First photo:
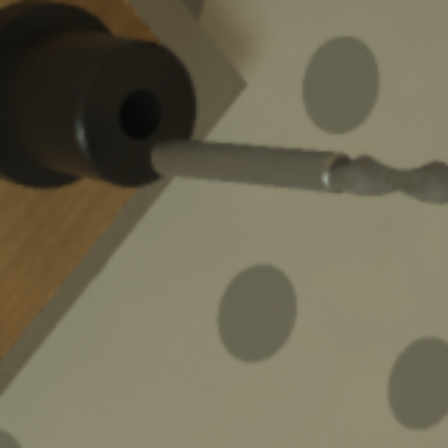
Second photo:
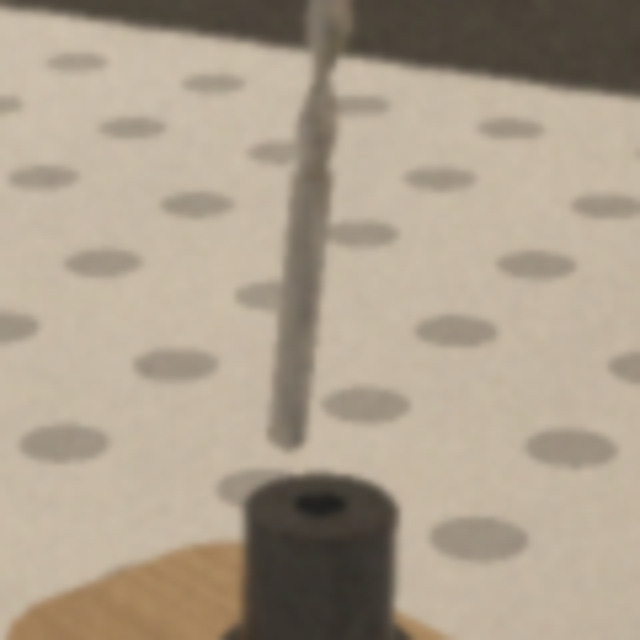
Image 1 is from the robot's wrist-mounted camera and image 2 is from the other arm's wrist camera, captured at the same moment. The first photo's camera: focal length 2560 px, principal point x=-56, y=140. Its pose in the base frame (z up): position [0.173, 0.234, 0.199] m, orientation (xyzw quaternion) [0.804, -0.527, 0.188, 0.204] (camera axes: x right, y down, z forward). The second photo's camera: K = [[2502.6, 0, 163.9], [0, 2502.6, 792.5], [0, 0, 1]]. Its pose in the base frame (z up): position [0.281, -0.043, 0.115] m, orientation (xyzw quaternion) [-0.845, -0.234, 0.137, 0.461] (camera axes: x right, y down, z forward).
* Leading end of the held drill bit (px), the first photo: x=164, y=156
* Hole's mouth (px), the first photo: x=140, y=115
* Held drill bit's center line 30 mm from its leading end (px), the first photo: x=418, y=180
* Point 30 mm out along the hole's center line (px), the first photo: x=382, y=165
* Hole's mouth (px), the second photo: x=320, y=504
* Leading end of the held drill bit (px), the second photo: x=286, y=443
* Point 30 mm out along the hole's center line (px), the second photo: x=327, y=120
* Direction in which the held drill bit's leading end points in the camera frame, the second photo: [-0.06, 0.83, 0.55]
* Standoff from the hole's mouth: 4.6 mm
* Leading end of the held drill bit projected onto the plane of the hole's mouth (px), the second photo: x=285, y=498
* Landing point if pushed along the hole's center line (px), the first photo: x=130, y=148
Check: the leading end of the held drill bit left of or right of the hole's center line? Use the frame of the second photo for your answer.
Left
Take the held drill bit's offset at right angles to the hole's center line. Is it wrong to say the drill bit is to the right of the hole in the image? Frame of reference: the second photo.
Yes
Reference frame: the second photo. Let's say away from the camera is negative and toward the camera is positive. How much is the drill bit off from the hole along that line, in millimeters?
-1.0 mm
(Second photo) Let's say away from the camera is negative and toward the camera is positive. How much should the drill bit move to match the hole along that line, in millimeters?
+1.0 mm
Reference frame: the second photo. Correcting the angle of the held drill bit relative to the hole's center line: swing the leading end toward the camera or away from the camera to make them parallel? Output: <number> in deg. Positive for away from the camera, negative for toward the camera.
-1
